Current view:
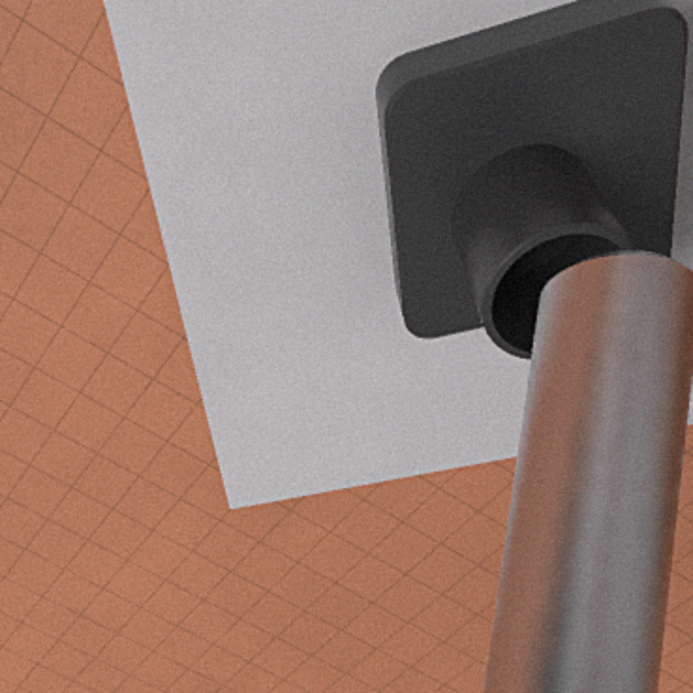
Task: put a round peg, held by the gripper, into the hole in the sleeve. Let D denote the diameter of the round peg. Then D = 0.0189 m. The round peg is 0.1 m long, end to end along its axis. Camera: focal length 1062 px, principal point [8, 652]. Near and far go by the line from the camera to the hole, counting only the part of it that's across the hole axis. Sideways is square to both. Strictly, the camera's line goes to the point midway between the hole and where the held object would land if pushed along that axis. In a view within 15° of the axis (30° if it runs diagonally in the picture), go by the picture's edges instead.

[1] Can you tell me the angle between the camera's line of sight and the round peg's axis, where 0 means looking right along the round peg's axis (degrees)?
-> 56
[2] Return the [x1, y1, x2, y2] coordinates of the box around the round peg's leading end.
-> [558, 250, 685, 315]
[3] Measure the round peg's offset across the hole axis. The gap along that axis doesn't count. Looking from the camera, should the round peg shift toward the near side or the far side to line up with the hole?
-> Far side
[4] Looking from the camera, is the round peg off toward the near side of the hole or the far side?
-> Near side
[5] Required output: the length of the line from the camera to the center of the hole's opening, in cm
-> 19.7 cm
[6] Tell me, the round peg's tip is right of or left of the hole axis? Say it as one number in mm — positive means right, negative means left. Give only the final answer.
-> +7.1
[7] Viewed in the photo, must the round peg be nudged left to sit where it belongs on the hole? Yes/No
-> Yes
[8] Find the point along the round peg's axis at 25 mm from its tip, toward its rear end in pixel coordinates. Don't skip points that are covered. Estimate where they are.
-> [598, 454]
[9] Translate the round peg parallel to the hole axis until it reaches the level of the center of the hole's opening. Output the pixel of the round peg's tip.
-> [579, 213]
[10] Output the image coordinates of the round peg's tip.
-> [619, 284]
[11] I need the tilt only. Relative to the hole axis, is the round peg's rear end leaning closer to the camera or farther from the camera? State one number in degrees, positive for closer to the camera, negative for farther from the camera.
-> -20
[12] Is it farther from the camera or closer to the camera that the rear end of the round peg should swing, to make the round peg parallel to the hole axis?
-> closer
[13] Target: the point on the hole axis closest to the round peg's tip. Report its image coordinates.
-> [596, 371]
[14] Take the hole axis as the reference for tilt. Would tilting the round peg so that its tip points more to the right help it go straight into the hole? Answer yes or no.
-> no
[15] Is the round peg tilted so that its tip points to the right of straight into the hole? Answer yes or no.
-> yes
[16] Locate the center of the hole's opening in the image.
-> [560, 296]
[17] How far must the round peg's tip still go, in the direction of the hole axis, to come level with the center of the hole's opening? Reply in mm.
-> 22.8 mm
